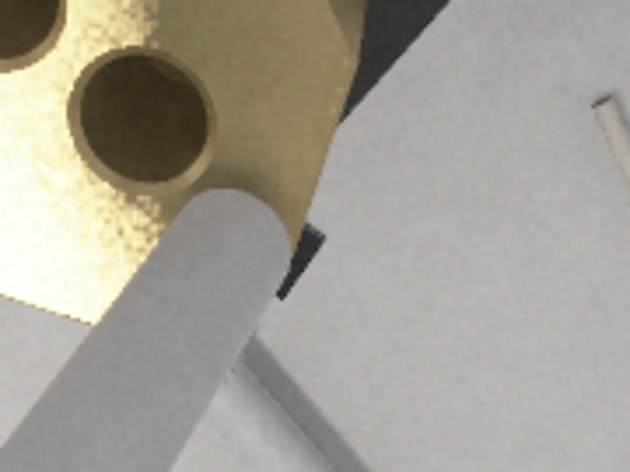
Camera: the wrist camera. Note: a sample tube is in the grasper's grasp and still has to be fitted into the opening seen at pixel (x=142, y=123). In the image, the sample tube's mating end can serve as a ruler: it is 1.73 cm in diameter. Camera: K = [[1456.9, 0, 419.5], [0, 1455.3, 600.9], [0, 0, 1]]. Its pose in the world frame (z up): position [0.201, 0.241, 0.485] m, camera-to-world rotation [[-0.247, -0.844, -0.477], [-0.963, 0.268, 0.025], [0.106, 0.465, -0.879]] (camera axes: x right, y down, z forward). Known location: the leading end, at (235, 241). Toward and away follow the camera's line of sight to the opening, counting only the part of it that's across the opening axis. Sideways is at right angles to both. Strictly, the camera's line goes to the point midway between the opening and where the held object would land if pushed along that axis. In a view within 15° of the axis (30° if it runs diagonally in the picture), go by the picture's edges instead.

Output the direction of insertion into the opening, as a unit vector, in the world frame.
[0.09, -0.13, -0.99]
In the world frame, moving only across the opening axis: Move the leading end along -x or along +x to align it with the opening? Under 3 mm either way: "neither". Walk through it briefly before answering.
Move right ≈ -18.0 mm, along [-0.64, -0.77, 0.05]
Move to the far side ≈ -9.0 mm, along [-0.76, 0.63, -0.15]
x: -18.0 × -0.64 + -9.0 × -0.76 = 18.4 mm
Answer: +x
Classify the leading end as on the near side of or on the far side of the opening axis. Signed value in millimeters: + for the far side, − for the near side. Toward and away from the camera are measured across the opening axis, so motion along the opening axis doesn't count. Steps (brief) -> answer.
Leading end at (235, 241), opening at (142, 123)
Gap along the axis ≈ 3.6 mm
Pushed straight in, it lands at (238, 232)
Its miss has a component of 60.1 px to the far side
Scale that way ≈ 6.65 px/mm
Offset = 60.1 / 6.65 = 9.0 mm
Answer: 9.0
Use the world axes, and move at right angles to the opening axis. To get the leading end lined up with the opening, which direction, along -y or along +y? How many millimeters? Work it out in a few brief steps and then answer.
Move right ≈ -18.0 mm, along [-0.64, -0.77, 0.05]
Move to the far side ≈ -9.0 mm, along [-0.76, 0.63, -0.15]
y: -18.0 × -0.77 + -9.0 × 0.63 = 8.2 mm
Answer: +y, 8.2 mm
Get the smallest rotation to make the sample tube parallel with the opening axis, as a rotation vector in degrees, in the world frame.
[13, 3, 1]
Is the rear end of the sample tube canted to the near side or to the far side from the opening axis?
far side
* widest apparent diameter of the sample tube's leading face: 110 px
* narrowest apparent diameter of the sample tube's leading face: 90 px
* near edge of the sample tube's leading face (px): (253, 197)
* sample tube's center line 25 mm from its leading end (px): (178, 326)
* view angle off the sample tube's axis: 32°
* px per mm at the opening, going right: 7.4
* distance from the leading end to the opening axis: 20.2 mm
